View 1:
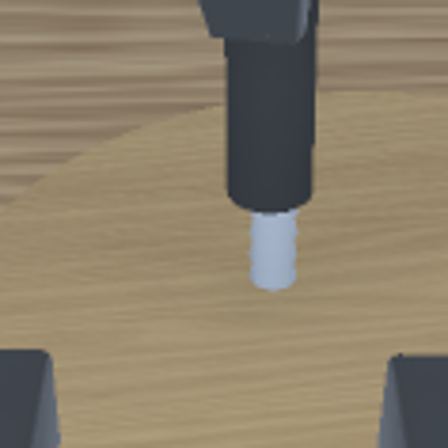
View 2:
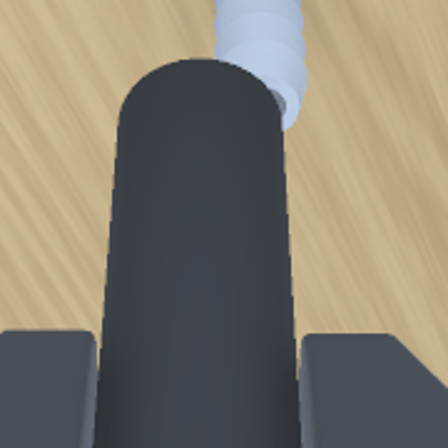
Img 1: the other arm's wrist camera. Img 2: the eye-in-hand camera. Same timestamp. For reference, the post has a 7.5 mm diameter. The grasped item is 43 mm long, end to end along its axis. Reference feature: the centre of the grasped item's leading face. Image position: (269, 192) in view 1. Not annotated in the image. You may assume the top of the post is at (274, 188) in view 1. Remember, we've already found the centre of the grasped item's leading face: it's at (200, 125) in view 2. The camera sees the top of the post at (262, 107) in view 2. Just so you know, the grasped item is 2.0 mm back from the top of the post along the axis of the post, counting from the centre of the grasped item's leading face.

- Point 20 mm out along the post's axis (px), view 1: (275, 67)
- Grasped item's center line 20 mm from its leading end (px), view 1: (270, 68)
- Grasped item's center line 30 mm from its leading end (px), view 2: (197, 401)
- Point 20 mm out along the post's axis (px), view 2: (268, 274)
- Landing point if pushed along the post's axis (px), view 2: (200, 110)
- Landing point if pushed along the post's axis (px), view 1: (269, 204)
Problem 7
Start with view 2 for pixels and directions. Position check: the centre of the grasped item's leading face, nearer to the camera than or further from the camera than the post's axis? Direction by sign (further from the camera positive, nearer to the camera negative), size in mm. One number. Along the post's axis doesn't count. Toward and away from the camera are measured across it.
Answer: 0.2
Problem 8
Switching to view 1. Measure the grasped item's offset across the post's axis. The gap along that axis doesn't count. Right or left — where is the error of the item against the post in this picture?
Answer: Left
